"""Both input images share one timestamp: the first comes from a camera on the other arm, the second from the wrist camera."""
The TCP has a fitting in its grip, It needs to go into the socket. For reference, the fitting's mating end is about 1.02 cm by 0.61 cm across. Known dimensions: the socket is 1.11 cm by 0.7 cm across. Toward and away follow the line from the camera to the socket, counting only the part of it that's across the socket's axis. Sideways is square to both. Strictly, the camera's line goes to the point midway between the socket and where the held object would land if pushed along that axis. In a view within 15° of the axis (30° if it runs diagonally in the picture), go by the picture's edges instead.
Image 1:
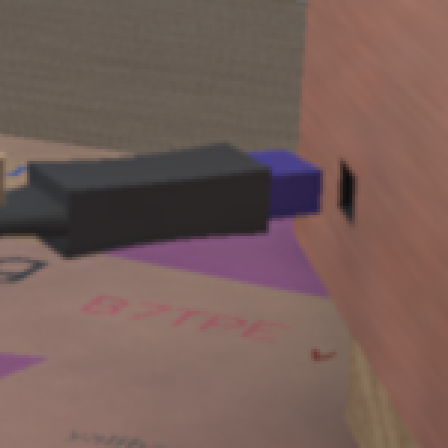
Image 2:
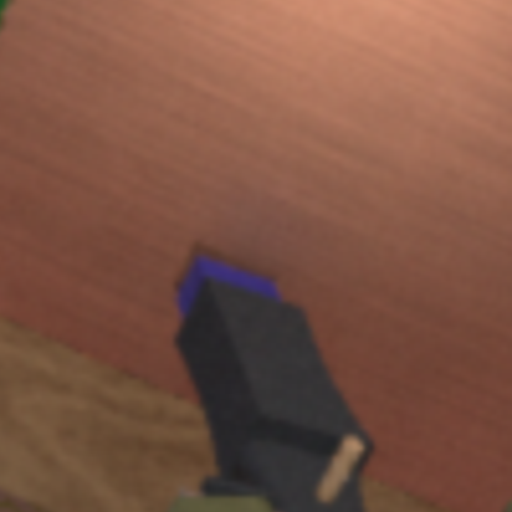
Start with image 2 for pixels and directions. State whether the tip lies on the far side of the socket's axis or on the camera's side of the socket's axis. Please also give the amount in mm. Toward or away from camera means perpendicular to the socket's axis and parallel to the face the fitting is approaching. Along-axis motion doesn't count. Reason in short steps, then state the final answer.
Image 2: tip at (224, 288), socket at (225, 282)
Image 1: tip at (303, 181), socket at (347, 192)
Let g be the gap along the axis, d the offset away from image 2's camera, and s the offset to the right in image 2
s ≈ 0.1 mm
In image 2 it looks 0.8 mm out along the axis: 0.35 g + 0.94 d = 0.8
In image 1 it looks 5.9 mm out along the axis: 0.98 g + 0.04 d - 0.2 s = 5.9
Solving: g = 6.1 mm, d = -1.4 mm
Answer: 1.4 mm to the camera's side

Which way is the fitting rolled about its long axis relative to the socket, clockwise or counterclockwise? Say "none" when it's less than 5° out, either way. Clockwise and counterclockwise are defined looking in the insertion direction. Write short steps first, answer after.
Across its tip, its midline runs from (187, 276) to (259, 300)
Matched to the socket, that would run from (187, 277) to (260, 299)
So it's rolled about 2° clockwise
Answer: none

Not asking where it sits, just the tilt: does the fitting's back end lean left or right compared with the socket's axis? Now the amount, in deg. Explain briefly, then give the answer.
Tip at (224, 288)
30 mm back along its center line: (282, 428)
If it were straight, that would be at (186, 390)
The difference has a component of 103.4 px right
At about 10.1 px/mm, that's 103.4 / 10.1 = 10.2 mm
Its back end leans asin(10.2 / 30) = 20° that way, so its tip points left
Answer: 20° right

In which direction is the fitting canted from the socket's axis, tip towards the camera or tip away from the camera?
Towards
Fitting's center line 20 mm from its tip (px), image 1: (169, 196)
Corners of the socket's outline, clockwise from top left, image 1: (341, 156), (357, 178), (353, 228), (338, 206)
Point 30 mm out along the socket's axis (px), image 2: (190, 378)
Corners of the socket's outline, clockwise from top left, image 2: (195, 239), (277, 276), (255, 324), (174, 288)
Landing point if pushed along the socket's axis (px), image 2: (230, 272)
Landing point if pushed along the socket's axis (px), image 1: (348, 181)

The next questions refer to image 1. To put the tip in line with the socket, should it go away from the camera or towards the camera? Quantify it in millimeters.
0.4 mm away
